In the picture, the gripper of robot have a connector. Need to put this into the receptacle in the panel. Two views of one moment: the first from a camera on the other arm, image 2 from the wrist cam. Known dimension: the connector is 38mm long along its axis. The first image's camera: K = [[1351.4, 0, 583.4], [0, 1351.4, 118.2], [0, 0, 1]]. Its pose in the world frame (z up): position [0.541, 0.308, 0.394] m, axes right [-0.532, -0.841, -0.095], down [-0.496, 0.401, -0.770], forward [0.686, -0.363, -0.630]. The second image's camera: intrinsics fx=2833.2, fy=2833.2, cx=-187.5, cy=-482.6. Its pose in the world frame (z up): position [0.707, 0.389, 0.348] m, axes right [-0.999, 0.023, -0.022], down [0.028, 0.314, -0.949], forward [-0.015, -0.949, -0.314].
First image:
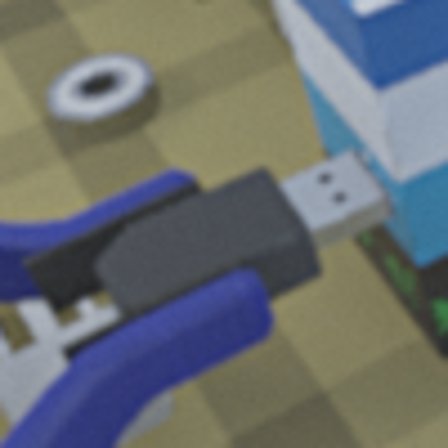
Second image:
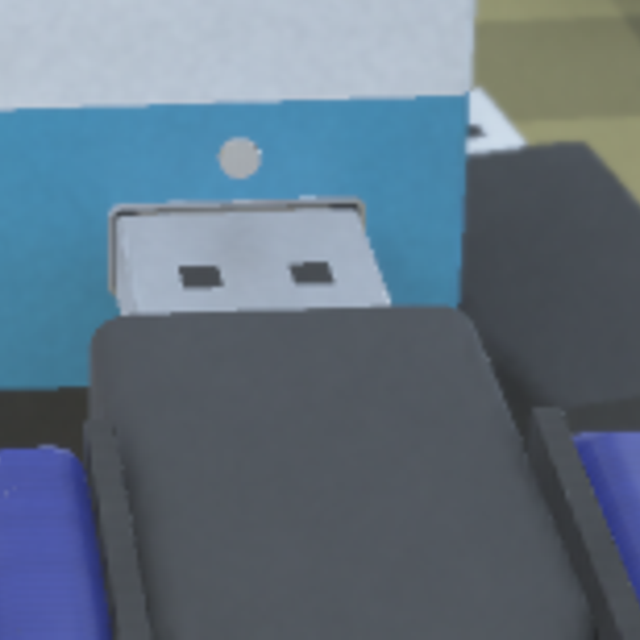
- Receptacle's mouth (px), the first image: (373, 182)
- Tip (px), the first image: (372, 182)
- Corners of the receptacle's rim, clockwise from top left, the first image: (352, 148), (389, 193), (395, 218), (358, 172)
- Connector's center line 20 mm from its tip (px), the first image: (241, 243)
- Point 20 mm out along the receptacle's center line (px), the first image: (243, 243)
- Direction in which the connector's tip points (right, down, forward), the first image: [0.84, -0.40, 0.36]
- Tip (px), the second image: (235, 249)
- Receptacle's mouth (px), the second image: (236, 247)
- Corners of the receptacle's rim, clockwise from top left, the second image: (114, 209), (360, 201), (356, 284), (113, 292)
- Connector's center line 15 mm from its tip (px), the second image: (289, 437)
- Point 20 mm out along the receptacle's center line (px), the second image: (313, 505)
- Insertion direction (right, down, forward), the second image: [-0.02, -0.31, 0.95]
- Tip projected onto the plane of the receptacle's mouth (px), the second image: (234, 247)
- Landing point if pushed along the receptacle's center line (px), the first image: (373, 182)
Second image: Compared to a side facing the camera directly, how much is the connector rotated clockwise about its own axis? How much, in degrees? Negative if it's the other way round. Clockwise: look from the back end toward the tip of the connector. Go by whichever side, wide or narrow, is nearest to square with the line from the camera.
15.3
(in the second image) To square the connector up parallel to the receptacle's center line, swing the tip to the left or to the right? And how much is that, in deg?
Left, 0.2 degrees
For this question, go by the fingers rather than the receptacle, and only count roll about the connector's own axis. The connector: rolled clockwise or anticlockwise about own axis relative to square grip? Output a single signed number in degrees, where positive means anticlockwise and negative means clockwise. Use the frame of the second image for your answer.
0.0
